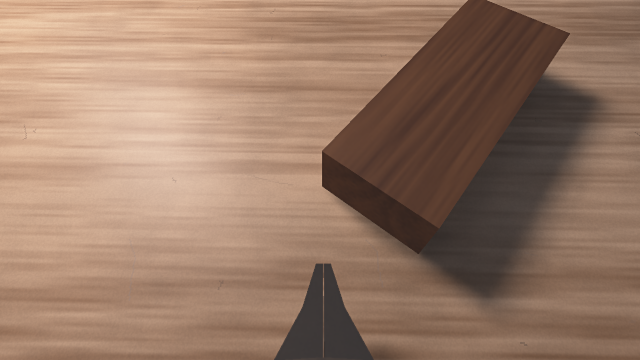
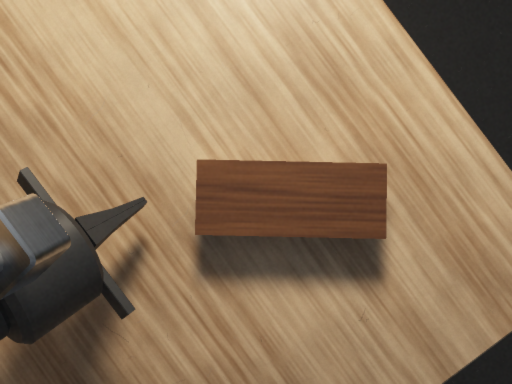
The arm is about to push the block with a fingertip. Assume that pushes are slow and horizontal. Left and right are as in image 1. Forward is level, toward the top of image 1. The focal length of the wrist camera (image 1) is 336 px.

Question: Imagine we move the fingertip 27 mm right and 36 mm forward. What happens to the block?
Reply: It slides along with almost no turn.

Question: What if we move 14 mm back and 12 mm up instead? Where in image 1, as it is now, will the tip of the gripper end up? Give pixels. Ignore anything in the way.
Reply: [323, 312]

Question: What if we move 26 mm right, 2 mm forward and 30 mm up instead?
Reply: [419, 236]
